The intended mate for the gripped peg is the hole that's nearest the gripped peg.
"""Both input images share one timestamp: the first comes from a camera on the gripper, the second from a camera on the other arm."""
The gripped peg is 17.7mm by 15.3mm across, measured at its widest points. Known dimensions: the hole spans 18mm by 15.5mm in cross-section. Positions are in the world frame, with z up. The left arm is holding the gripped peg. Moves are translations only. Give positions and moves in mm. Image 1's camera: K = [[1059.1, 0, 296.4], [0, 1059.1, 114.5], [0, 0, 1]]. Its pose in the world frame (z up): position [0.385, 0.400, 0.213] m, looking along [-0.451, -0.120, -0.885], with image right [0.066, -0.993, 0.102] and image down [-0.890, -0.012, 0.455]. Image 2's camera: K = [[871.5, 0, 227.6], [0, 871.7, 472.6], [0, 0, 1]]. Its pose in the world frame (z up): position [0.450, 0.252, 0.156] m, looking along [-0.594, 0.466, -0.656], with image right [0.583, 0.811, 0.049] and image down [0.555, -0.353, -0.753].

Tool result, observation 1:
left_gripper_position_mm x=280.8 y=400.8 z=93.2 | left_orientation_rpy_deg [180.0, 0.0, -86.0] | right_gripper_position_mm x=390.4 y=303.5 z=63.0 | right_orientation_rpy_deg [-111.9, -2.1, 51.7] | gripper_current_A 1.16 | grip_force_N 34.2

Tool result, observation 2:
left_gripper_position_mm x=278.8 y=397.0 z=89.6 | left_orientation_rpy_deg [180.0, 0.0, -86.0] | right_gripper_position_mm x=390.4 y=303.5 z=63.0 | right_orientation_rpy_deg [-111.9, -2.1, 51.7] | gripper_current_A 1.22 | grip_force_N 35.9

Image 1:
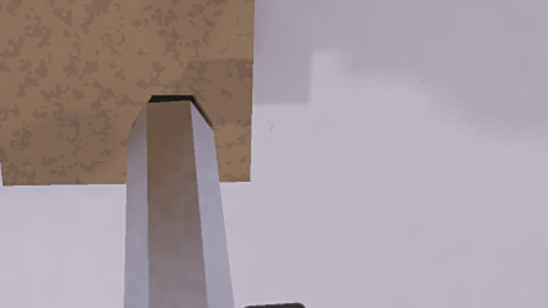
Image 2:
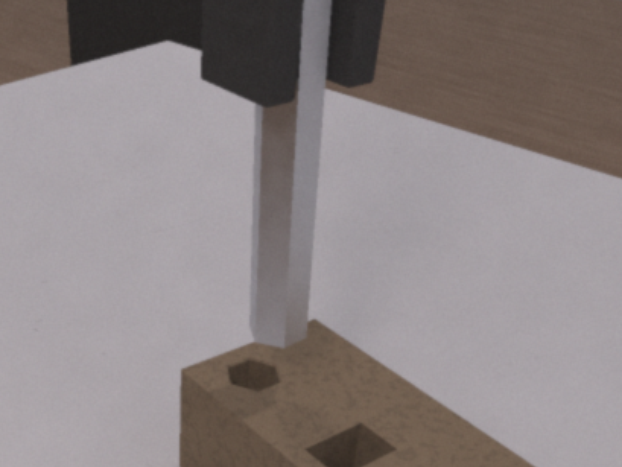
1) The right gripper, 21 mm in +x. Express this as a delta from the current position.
x=21.0 y=0.0 z=0.0
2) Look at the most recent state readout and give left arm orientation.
[180.0, 0.0, -86.0]
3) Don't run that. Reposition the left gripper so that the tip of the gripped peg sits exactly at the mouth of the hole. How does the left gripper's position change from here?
x=-8.8 y=-0.5 z=-20.0
